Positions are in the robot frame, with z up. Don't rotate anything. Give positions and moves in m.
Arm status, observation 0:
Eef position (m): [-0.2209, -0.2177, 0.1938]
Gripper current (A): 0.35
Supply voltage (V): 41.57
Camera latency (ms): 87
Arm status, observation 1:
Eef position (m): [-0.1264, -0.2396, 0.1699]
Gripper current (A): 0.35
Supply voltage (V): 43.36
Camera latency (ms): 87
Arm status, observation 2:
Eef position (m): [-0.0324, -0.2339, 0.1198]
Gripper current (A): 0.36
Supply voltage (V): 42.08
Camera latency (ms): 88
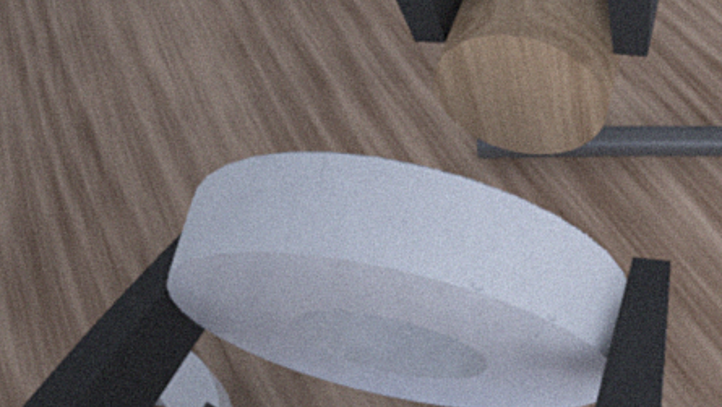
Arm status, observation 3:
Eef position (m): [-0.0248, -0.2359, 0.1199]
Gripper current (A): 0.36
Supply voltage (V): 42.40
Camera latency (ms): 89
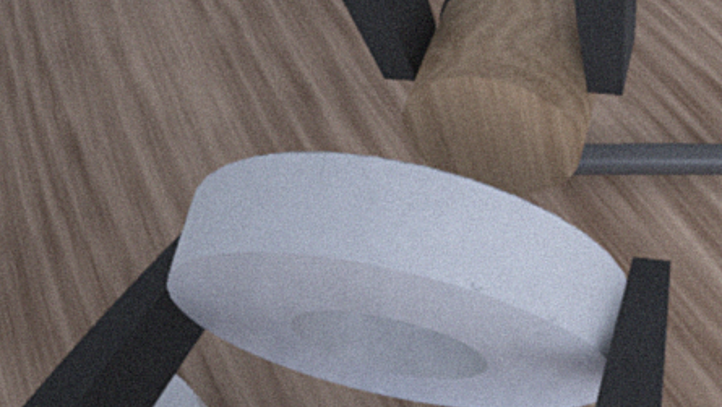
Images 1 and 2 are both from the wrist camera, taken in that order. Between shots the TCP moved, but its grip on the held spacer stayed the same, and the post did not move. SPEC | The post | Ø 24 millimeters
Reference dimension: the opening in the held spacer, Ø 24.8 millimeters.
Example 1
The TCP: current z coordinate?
0.1199 m
